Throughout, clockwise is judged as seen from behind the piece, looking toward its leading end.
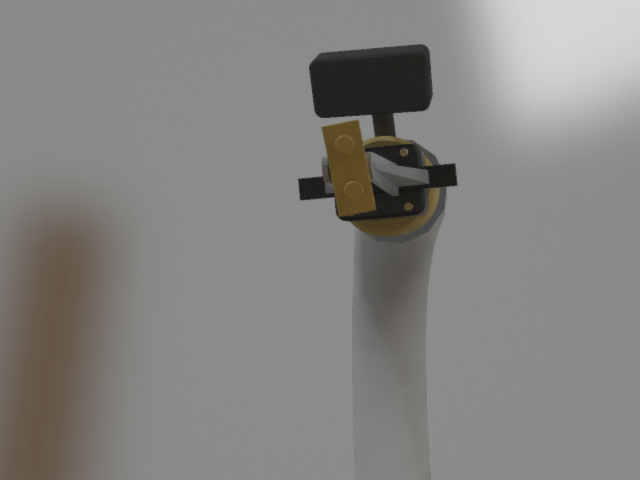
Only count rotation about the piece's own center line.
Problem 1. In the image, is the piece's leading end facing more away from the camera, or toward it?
toward
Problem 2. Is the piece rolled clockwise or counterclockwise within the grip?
clockwise
